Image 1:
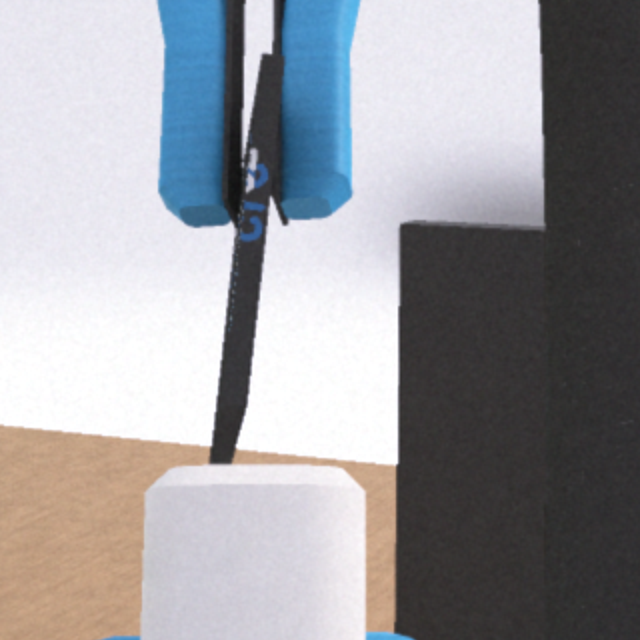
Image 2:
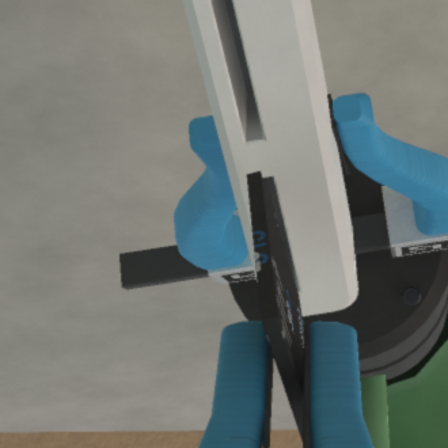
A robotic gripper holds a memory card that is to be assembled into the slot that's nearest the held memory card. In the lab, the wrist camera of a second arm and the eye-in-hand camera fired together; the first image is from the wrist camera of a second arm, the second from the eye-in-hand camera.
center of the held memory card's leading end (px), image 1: (226, 440)
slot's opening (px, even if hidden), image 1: (222, 494)
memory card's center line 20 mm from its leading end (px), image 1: (249, 229)
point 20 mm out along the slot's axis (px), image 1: (226, 263)
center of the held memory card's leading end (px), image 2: (273, 235)
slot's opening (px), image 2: (278, 238)
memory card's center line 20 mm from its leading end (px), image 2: (285, 325)
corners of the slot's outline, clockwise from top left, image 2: (254, 180), (273, 177), (300, 292), (283, 295)
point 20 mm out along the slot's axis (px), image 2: (279, 334)
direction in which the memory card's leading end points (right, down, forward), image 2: [-0.19, -0.47, 0.86]
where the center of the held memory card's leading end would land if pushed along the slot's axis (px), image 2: (273, 212)
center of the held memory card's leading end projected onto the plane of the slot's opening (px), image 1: (225, 502)
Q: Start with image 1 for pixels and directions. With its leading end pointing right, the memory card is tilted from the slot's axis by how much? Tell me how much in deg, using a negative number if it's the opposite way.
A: -5.1
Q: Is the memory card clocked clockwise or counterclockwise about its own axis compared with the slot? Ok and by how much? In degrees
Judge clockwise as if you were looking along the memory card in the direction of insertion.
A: 3.6° counterclockwise
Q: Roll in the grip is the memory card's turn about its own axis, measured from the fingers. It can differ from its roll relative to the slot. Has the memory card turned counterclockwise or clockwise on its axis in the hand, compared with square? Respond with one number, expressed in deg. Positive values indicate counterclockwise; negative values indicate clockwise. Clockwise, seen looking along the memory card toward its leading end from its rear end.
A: +15.1
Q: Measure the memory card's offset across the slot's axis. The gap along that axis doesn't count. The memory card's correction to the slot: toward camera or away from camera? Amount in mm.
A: Toward camera, 6 mm.
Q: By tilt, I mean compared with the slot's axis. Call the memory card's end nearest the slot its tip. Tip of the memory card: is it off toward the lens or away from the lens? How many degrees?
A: Toward the lens, 4.8°
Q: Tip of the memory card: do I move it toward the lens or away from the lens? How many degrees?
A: Away from the lens, 4.8°
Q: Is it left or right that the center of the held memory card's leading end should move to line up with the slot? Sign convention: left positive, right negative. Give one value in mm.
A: 0
